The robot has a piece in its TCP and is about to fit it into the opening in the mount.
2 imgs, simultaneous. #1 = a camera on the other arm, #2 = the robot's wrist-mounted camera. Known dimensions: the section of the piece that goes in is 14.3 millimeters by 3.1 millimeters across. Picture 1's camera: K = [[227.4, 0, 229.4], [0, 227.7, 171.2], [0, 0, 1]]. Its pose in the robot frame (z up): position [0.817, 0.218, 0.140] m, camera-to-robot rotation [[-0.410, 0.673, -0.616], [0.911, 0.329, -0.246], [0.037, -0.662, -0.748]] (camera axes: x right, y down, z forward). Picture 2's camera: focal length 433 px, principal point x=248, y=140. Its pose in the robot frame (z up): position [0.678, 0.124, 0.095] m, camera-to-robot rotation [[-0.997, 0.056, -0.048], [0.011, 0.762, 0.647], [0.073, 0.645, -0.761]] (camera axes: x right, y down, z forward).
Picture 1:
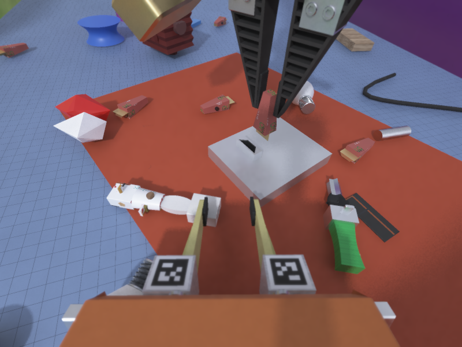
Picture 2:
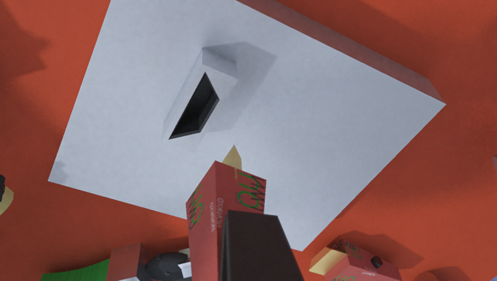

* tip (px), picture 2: x=225, y=168
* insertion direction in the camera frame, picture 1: [-0.04, 0.66, 0.75]
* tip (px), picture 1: x=263, y=135
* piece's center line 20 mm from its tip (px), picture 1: x=266, y=113
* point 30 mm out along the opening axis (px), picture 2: x=194, y=220

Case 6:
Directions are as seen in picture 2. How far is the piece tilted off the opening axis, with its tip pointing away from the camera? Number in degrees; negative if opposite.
1

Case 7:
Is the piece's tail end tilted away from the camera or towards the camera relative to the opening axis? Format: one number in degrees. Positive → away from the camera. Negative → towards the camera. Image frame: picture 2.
-1

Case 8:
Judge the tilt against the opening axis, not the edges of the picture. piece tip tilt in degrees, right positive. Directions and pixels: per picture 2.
2

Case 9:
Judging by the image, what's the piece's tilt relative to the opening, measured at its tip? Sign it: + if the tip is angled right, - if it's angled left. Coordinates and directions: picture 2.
2°
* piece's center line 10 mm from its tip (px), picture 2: x=225, y=202

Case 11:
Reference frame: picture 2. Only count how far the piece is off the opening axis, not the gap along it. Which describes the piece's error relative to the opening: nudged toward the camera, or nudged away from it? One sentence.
It's nudged away from the camera.

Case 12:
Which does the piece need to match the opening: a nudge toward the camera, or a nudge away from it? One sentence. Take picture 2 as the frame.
It needs a nudge toward the camera.
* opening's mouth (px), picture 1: x=249, y=144

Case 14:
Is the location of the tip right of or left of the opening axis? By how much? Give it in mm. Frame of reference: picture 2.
5.8 mm right
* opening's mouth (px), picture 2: x=197, y=112
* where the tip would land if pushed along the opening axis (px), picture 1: x=261, y=144
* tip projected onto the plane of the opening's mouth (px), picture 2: x=223, y=141
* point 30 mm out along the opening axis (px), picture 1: x=253, y=112

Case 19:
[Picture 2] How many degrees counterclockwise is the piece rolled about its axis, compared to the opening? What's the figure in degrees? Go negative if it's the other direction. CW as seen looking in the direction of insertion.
-1
